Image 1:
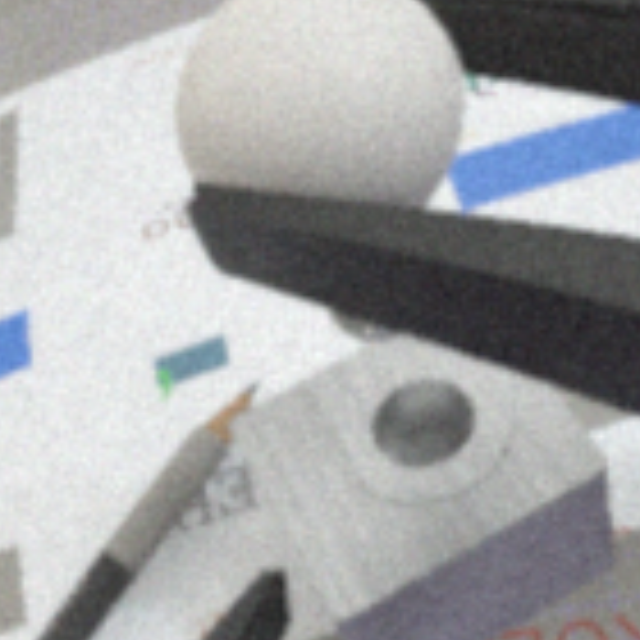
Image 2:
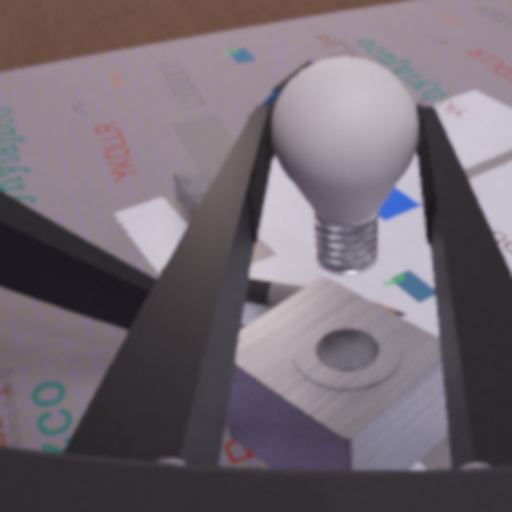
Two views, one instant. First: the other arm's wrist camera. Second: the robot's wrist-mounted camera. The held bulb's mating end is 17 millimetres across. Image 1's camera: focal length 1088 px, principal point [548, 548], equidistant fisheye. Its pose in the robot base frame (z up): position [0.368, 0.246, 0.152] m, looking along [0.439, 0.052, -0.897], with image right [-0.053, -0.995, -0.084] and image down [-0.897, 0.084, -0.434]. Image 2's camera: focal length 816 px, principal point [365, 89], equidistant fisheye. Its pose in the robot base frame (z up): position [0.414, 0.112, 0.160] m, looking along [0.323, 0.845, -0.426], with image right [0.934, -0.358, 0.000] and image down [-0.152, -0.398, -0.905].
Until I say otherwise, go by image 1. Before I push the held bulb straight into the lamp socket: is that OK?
Yes. It's lined up and straight, so slide it straight in.
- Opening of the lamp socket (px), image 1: [423, 421]
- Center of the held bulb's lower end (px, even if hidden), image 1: [382, 300]
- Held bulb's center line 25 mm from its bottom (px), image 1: [343, 182]
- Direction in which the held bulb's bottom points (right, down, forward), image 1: [0.08, 0.43, 0.90]
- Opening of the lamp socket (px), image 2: [347, 349]
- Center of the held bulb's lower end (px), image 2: [346, 258]
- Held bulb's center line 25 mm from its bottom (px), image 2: [345, 177]
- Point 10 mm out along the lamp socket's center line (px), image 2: [346, 323]
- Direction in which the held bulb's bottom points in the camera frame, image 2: [0.00, 0.90, 0.43]
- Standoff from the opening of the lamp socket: 33.2 mm
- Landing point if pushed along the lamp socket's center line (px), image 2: [348, 349]
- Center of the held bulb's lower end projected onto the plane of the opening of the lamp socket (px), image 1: [422, 420]
